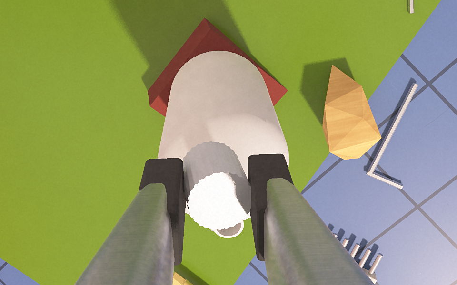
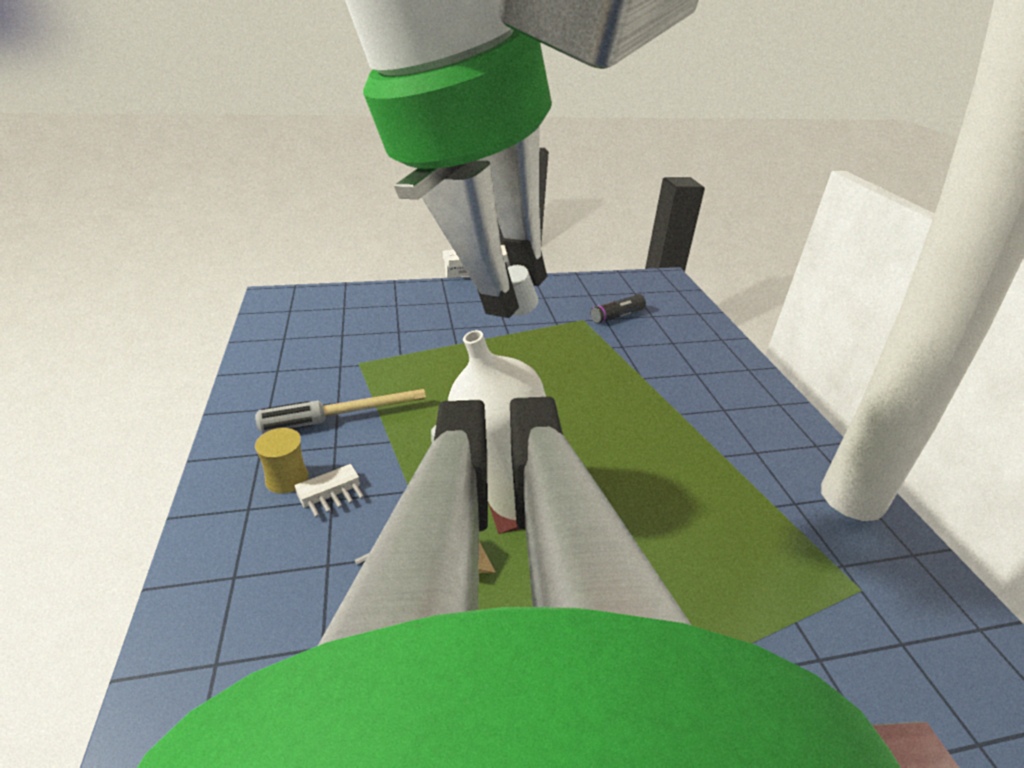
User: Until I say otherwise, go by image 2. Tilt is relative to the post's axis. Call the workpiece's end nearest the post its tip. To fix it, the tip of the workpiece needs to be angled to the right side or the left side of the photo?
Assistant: It needs to be angled to the left side.

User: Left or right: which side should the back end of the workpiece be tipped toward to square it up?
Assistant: Right

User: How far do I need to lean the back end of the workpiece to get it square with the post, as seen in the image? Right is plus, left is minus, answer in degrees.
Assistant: 5.2°

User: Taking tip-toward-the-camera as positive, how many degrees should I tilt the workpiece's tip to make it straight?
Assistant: 5.9 degrees

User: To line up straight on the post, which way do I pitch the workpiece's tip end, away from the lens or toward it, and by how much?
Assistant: Toward the lens, 5.9°

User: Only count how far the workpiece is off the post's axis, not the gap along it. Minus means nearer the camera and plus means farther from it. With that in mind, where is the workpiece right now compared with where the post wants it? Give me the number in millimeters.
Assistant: -23.7 mm

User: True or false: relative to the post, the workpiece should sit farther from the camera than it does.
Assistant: True

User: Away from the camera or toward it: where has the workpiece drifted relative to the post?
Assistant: Toward it

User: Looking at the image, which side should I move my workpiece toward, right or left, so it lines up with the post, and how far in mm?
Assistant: Left, 31.2 mm
